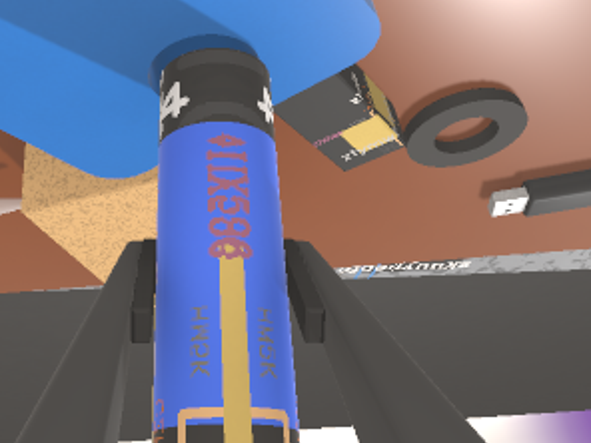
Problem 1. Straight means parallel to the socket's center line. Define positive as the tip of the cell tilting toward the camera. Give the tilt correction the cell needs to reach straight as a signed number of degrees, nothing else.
-4

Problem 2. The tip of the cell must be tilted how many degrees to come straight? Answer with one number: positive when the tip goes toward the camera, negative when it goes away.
-4°

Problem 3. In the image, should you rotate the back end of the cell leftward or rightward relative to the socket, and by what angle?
Rightward, 5°

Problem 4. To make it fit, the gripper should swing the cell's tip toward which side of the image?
Left

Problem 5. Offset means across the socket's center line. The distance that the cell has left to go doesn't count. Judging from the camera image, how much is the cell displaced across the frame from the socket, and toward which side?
1.6 mm toward the right
